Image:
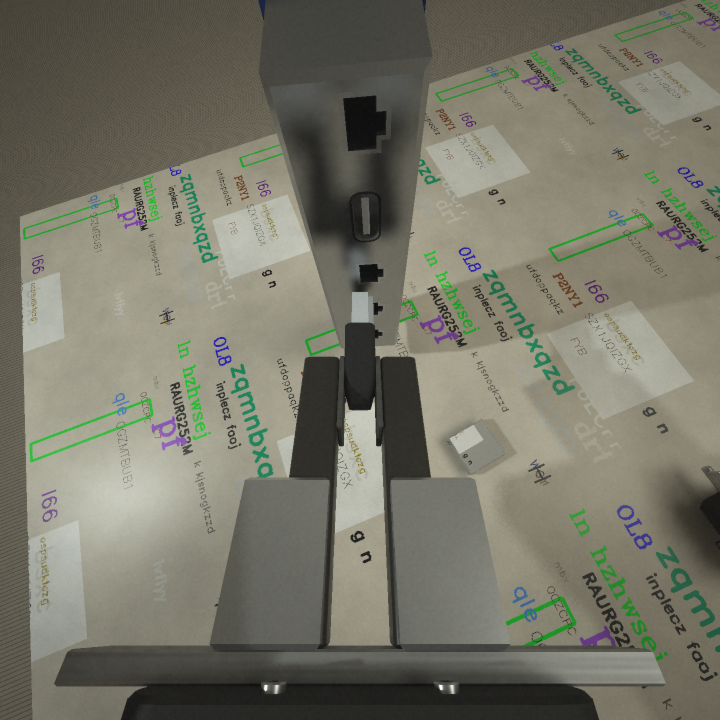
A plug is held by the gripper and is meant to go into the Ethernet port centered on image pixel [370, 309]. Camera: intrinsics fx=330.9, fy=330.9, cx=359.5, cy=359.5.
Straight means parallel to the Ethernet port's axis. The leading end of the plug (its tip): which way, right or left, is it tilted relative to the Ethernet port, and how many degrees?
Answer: Right, 2°
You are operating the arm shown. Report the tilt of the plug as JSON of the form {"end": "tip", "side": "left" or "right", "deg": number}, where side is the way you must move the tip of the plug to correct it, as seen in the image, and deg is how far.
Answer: {"end": "tip", "side": "left", "deg": 2}
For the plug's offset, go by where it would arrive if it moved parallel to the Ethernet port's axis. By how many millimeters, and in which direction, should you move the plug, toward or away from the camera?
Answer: 15.7 mm away from the camera
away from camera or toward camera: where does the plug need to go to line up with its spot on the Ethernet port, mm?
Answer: away from camera, 15.7 mm
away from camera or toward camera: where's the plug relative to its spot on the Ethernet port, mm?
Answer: toward camera, 15.7 mm
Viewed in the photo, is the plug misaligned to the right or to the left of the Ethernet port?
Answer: Left
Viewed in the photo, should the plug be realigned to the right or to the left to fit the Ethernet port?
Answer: Right
